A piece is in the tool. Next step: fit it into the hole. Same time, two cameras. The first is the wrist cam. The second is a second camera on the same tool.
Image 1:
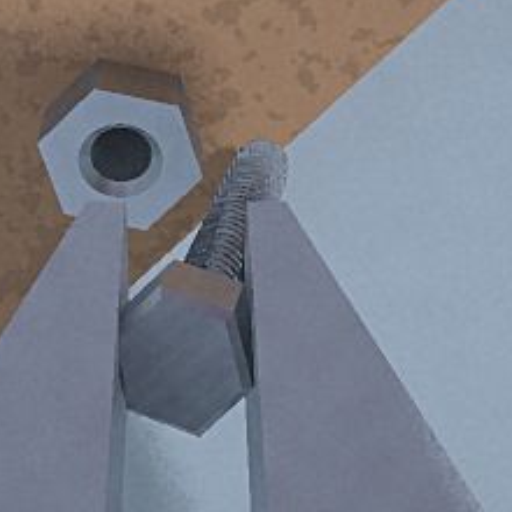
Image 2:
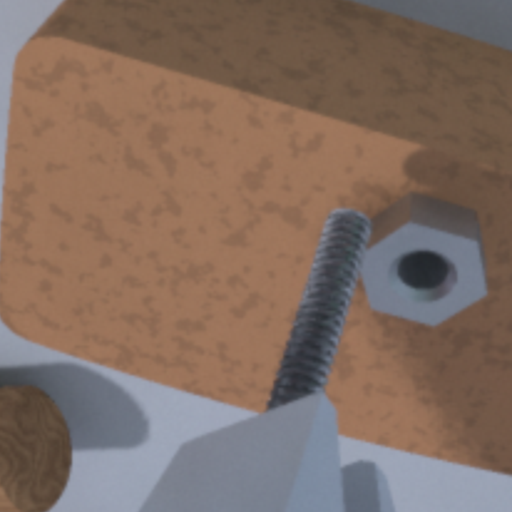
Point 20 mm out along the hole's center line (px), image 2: [416, 408]
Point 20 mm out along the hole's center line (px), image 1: [106, 309]
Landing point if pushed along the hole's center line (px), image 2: [353, 198]
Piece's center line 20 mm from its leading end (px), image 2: [297, 391]
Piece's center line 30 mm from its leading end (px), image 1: [201, 308]
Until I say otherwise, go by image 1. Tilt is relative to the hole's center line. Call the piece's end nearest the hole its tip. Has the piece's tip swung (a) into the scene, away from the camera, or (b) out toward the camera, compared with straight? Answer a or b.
a
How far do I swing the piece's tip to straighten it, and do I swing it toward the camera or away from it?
16°, toward the camera
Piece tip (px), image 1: [262, 164]
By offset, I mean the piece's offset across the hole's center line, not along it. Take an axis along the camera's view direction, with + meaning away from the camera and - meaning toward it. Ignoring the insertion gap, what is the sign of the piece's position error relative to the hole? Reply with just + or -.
-
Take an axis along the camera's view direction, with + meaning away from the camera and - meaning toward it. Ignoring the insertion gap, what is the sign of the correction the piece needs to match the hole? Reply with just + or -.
+
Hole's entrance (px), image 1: [120, 161]
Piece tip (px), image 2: [350, 221]
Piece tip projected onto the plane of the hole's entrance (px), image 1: [259, 138]
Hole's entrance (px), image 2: [422, 276]
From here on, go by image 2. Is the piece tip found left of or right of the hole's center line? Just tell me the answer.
Left
